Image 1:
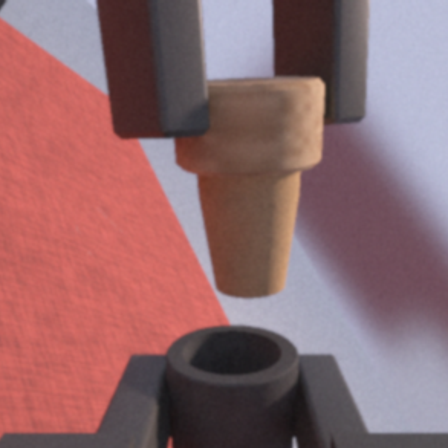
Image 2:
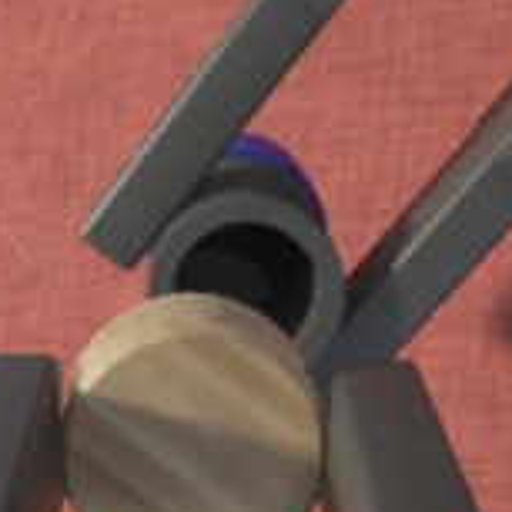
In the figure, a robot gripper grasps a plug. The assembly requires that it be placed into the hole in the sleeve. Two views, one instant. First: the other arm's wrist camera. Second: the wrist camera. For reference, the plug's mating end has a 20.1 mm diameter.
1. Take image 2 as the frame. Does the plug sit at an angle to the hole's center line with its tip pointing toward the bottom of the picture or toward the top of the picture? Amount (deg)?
Up, 0.3°

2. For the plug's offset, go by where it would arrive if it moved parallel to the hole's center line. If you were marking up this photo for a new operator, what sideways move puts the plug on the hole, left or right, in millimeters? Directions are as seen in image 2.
Right, 9 mm

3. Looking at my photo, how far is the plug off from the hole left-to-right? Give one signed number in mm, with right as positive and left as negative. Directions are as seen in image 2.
-9 mm

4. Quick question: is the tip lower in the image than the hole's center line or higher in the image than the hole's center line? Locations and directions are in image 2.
Lower

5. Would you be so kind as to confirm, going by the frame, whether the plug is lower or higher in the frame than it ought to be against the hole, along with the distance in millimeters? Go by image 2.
Lower, 5 mm

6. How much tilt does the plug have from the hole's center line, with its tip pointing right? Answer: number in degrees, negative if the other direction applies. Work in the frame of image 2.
-2.0

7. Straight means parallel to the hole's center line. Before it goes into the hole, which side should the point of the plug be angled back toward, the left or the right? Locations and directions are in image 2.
It should be angled back toward the right.
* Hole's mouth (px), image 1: (232, 351)
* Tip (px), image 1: (250, 285)
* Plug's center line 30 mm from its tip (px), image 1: (247, 137)
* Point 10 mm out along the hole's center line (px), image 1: (232, 307)
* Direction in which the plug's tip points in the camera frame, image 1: [0.03, 0.87, 0.49]
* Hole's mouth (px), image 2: (246, 295)
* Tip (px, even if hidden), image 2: (184, 350)
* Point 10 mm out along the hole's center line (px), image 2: (248, 313)
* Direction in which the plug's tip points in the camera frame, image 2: [-0.03, -0.32, 0.95]
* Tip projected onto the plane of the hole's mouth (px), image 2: (185, 327)
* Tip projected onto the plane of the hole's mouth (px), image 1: (249, 333)

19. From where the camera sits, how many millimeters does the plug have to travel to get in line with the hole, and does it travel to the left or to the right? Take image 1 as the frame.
4 mm, to the left
